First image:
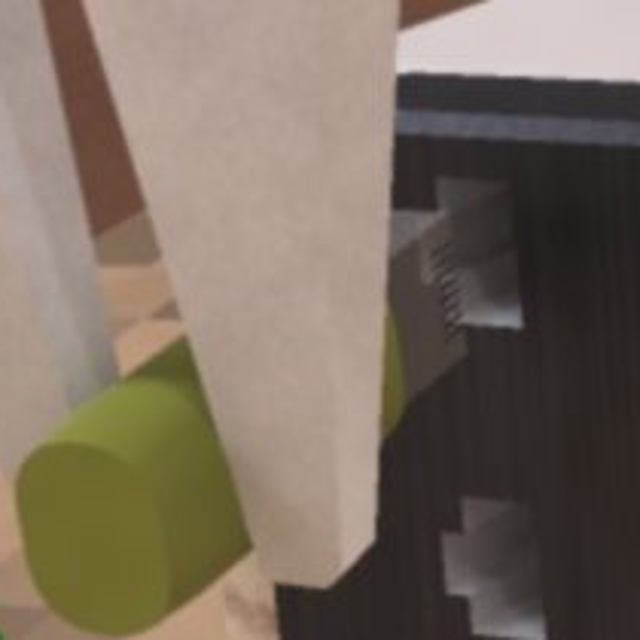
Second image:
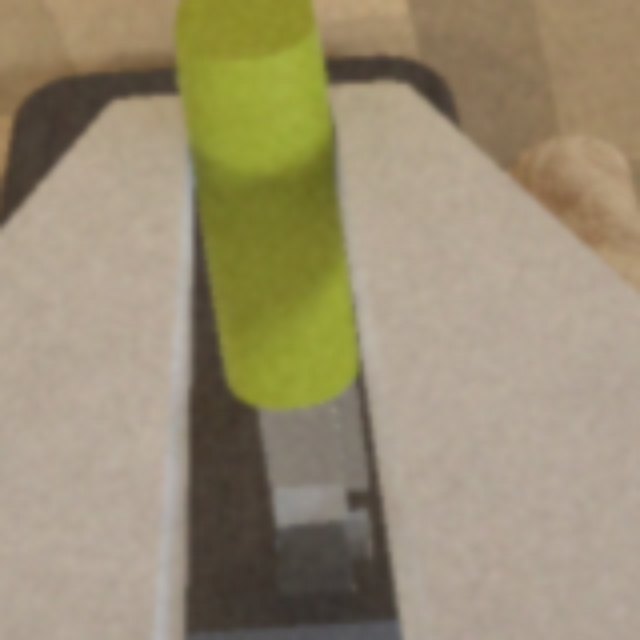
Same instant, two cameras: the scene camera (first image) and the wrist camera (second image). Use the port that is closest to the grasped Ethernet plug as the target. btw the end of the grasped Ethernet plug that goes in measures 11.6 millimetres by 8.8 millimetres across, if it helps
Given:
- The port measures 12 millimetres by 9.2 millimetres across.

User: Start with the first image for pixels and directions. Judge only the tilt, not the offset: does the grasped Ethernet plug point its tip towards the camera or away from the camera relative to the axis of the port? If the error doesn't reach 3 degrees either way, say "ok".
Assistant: ok
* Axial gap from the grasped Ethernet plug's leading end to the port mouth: 8.9 mm
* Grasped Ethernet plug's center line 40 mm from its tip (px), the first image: (165, 482)

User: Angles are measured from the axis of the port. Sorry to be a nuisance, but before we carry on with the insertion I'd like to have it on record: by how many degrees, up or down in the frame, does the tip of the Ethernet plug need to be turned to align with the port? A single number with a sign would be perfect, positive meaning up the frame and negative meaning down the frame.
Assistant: -7.4°
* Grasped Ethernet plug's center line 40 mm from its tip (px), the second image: (258, 119)
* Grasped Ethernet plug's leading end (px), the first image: (422, 279)

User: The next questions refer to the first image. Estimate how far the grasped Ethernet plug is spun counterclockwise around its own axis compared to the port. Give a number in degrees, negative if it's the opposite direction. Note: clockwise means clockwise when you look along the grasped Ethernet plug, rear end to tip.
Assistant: 0.0
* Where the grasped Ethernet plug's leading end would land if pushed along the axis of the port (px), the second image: (312, 537)
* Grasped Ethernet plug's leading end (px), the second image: (309, 477)
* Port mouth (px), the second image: (312, 537)
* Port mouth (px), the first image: (479, 252)
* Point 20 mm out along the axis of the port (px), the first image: (347, 314)
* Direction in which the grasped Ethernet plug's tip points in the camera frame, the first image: [0.37, -0.40, 0.84]
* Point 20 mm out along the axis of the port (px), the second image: (305, 396)

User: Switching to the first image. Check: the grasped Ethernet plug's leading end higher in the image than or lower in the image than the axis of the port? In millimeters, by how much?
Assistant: 0.0 mm
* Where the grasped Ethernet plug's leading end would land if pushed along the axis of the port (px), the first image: (479, 252)
